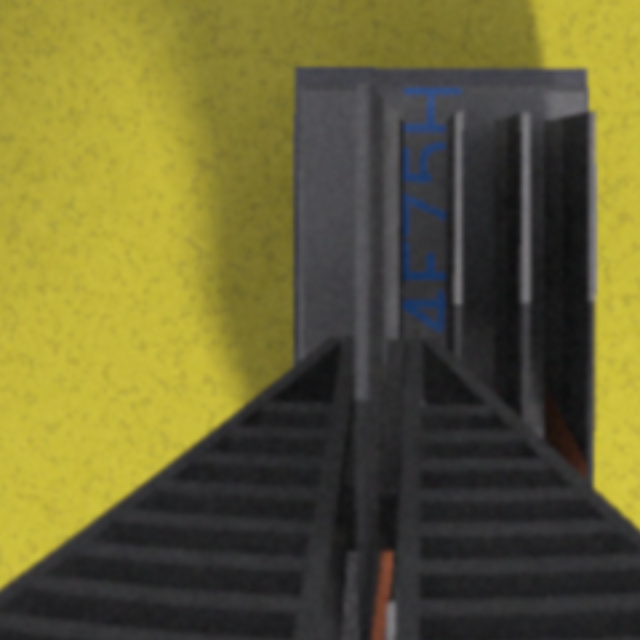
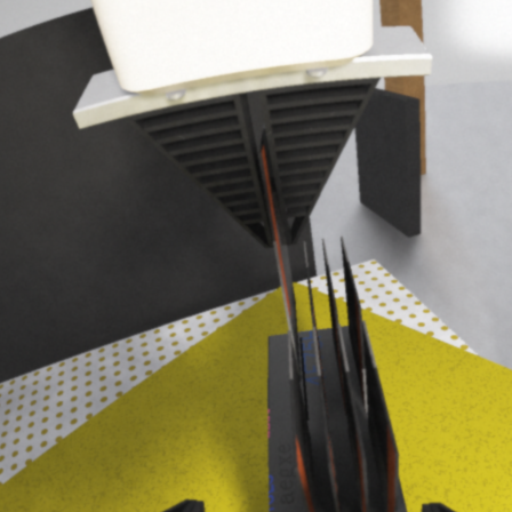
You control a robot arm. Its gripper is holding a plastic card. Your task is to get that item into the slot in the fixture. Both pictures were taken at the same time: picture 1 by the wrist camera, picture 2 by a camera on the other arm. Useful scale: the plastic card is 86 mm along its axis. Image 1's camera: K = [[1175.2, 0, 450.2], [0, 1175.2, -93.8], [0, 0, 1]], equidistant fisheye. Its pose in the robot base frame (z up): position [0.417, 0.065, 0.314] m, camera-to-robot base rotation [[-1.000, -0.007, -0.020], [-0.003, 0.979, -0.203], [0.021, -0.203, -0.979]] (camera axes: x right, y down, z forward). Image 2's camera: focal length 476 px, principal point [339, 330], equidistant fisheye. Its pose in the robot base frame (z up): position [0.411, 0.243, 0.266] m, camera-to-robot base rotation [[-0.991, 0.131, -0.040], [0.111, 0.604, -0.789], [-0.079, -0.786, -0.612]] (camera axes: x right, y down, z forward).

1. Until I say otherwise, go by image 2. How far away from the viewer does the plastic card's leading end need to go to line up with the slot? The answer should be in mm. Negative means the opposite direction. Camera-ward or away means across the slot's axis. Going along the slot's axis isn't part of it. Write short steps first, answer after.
Tip at [297, 337], slot at [303, 375]
Gap along the axis ≈ 21.3 mm
Pushed straight in, it lands at [303, 375]
Its miss has a component of 0.1 px away from the viewer
Scale that way ≈ 1.53 px/mm
Offset = 0.1 / 1.53 = 0.1 mm
Answer: -0.1
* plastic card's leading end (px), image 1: [395, 302]
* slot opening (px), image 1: [399, 286]
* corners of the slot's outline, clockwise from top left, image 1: [396, 125], [403, 125], [403, 441], [395, 441]
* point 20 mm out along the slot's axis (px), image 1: [396, 302]
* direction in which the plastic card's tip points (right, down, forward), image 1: [-0.02, 0.21, 0.98]
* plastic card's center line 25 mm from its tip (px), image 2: [288, 286]
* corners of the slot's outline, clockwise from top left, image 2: [299, 338], [302, 338], [308, 418], [305, 419]
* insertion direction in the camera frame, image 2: [0.08, 0.79, 0.61]
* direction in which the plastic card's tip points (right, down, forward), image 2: [0.08, 0.79, 0.61]
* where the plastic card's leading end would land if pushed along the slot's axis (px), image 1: [399, 285]
